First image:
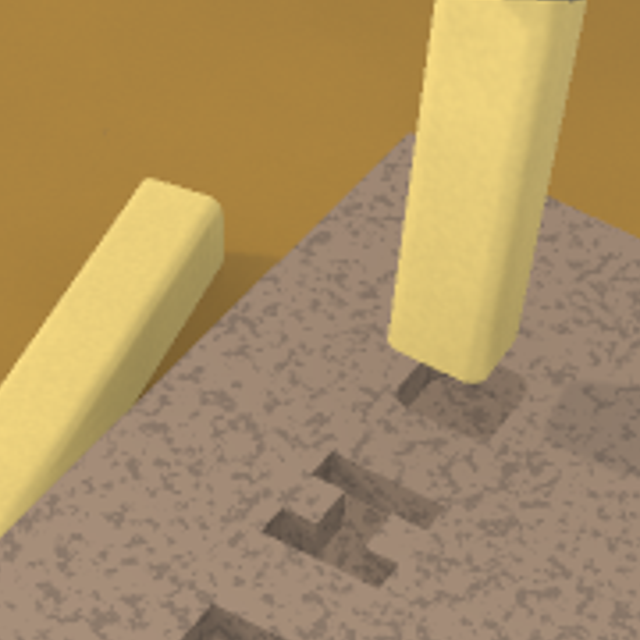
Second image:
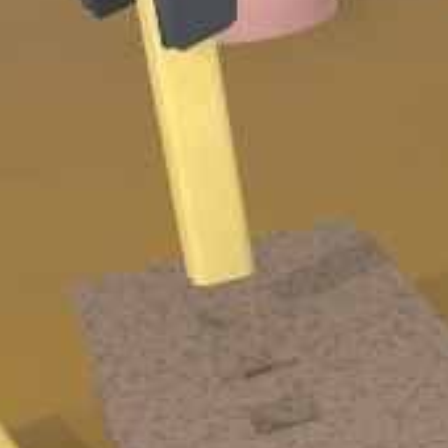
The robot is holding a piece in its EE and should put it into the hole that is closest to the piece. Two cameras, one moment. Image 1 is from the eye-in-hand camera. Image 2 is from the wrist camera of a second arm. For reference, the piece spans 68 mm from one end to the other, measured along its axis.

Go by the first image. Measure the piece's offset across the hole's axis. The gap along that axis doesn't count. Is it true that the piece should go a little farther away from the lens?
Yes
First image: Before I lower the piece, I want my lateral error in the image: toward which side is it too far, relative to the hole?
The left.
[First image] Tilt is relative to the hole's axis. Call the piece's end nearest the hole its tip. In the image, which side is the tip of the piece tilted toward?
Left
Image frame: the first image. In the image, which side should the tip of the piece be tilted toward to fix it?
Right
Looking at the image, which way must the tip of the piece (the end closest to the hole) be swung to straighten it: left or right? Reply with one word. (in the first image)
right
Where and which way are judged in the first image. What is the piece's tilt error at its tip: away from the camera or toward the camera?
The tip is off by 2° toward the camera.
